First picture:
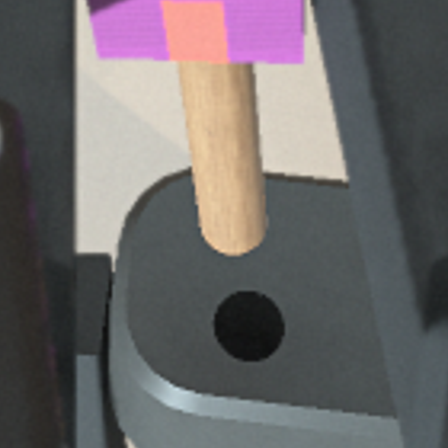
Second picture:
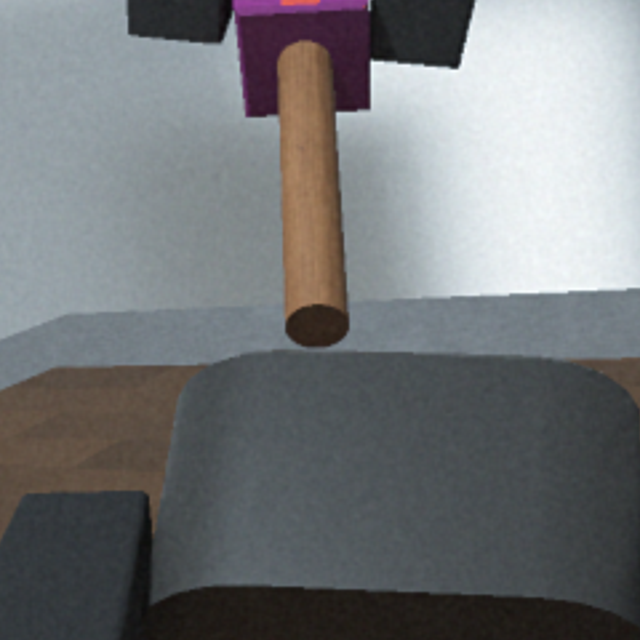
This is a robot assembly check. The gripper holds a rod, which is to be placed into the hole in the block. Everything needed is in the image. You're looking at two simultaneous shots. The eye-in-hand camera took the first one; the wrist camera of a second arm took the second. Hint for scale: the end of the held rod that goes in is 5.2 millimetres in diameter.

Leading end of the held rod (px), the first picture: (233, 223)
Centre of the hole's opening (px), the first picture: (249, 325)
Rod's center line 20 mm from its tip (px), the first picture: (218, 91)
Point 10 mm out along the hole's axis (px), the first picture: (258, 282)
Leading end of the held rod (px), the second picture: (317, 326)
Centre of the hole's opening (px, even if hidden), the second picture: (331, 400)
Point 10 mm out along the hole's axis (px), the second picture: (341, 295)
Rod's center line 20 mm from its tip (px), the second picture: (309, 160)
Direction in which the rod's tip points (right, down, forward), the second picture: [0.03, 0.80, -0.59]
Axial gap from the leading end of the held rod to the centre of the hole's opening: 10.4 mm
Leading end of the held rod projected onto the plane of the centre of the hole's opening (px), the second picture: (305, 433)
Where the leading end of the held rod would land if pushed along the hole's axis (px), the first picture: (225, 271)
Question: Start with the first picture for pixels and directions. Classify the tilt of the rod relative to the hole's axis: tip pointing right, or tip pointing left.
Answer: Right
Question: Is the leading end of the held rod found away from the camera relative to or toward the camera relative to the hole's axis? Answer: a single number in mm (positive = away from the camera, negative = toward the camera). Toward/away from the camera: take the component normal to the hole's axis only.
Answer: 4.0
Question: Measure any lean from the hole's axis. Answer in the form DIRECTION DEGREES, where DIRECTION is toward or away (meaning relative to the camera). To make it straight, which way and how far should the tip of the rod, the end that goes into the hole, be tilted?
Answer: away 3
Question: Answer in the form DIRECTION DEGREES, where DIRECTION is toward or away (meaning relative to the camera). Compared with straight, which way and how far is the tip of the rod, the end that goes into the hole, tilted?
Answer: toward 3
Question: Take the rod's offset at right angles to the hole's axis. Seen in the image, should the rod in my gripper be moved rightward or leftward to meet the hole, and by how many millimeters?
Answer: Rightward, 2.8 mm
